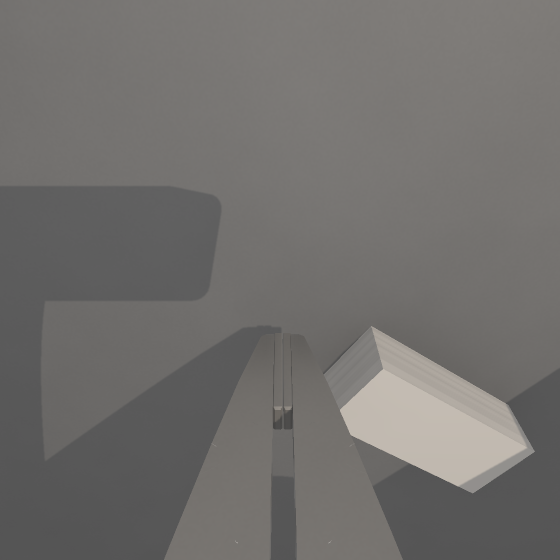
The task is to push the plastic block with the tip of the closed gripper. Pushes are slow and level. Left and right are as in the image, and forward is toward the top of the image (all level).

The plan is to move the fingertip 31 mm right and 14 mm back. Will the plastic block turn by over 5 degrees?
Yes.
